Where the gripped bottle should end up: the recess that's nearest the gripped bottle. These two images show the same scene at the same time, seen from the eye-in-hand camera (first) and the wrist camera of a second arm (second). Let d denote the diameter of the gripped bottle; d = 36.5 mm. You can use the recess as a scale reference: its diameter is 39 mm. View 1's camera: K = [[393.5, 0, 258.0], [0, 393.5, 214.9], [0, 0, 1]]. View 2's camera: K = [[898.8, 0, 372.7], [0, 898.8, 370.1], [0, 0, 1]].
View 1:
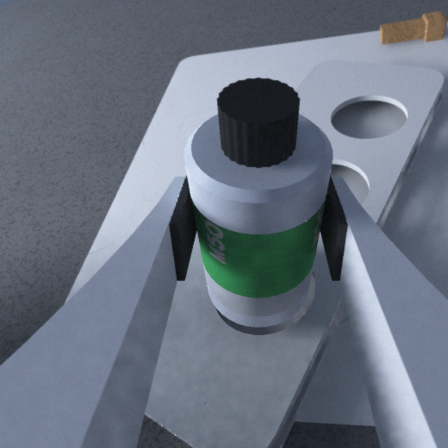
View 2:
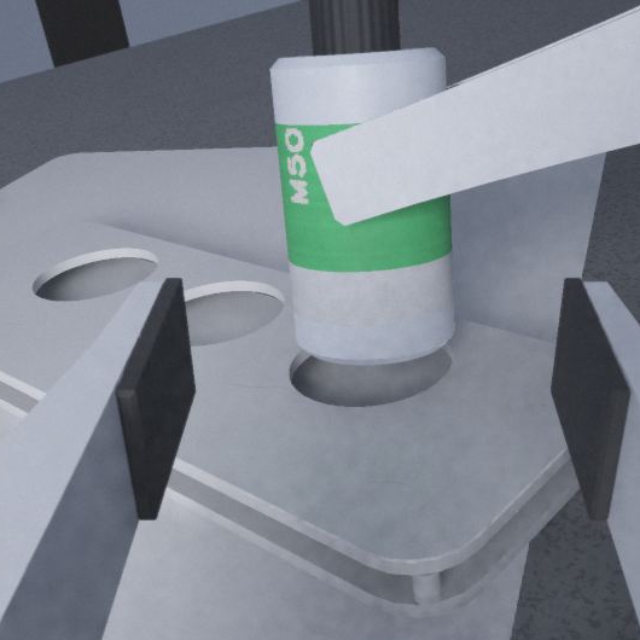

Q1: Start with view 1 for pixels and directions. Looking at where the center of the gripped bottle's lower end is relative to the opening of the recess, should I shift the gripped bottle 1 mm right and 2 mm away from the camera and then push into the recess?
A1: No. Swing the gripped bottle's back end 9.9° left and 3.7° away from the camera, pivoting on its leading end. Then make that move, and guide it straight in.
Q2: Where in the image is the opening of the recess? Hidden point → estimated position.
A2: [263, 286]
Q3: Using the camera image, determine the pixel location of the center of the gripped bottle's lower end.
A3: [258, 282]
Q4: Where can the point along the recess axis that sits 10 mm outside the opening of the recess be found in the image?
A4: [258, 271]
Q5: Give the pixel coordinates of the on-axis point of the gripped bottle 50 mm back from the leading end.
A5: [258, 182]
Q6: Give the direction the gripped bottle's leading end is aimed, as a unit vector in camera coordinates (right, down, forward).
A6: [0.00, 0.66, 0.75]
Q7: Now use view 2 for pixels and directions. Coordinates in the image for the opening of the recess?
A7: [370, 361]
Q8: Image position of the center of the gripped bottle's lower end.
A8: [375, 341]
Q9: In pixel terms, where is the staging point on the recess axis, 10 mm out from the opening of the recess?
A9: [365, 324]
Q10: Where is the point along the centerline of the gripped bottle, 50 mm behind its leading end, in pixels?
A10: [361, 118]
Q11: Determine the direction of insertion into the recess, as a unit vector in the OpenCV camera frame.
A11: [0.11, 0.86, 0.50]
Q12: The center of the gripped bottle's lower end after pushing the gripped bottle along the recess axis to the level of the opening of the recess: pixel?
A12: [378, 363]
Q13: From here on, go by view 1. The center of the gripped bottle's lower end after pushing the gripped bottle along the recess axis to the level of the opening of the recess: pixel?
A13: [261, 291]
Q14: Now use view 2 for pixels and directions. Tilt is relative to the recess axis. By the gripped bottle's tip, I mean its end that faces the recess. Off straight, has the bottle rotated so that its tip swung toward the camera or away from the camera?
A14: Toward the camera
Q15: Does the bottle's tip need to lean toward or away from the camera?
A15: It needs to lean away from the camera.
